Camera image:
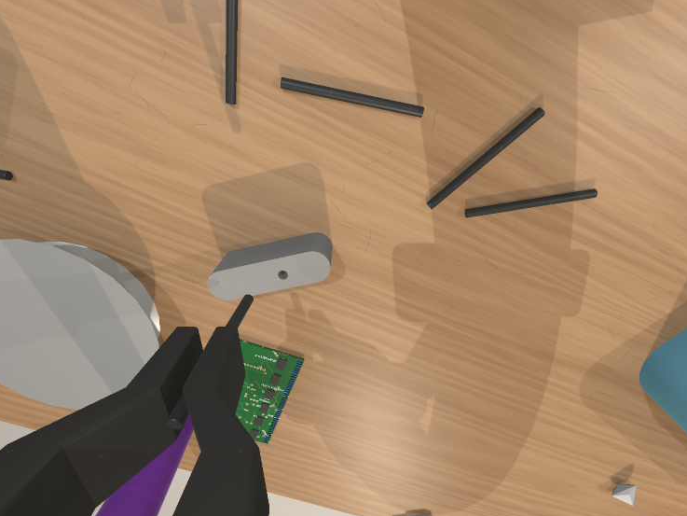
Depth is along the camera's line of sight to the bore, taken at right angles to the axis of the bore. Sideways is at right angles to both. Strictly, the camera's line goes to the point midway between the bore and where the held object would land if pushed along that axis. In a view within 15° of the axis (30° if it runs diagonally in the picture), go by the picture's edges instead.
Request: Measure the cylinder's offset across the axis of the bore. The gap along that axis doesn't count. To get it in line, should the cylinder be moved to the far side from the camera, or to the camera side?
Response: To the camera side, 6.0 mm.
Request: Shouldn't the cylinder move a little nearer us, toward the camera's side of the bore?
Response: Yes
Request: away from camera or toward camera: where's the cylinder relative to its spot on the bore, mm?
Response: away from camera, 6.0 mm
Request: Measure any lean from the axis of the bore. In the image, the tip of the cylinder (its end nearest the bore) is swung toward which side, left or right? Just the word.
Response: right
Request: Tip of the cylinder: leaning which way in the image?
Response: Right
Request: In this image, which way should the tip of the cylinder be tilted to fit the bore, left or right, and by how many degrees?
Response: Left, 3 degrees
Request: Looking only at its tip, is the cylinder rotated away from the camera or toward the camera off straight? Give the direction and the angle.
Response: Toward the camera, 5°
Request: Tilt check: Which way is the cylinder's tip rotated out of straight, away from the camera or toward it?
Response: The tip is rotated 5° toward the camera.
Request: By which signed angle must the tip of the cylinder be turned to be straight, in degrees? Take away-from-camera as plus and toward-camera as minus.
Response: +5°
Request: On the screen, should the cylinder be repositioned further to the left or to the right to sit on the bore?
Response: It should be repositioned further to the right.
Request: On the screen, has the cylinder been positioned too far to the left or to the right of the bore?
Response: It has been positioned too far to the left.
